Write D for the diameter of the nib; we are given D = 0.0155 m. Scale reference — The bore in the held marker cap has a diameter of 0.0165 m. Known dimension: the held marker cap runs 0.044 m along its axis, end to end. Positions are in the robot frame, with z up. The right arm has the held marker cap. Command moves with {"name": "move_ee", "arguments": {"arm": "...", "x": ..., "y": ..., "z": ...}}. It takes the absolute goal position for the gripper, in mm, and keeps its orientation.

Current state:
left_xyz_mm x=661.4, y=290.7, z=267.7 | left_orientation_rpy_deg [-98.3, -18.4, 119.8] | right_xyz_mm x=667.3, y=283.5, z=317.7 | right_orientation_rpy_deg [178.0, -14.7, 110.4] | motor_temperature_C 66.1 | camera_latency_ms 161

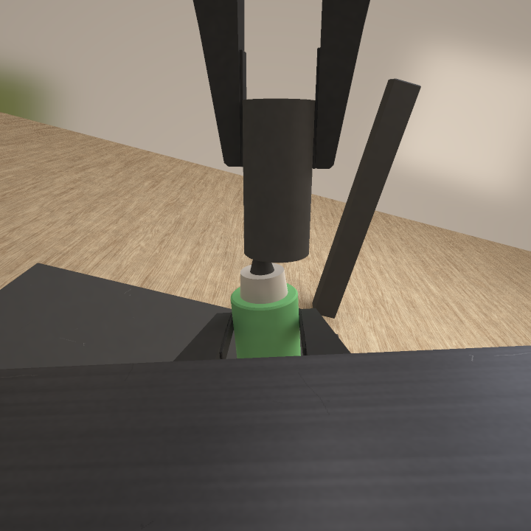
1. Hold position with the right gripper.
{"name": "move_ee", "arguments": {"arm": "right", "x": 667.3, "y": 283.5, "z": 317.7}}
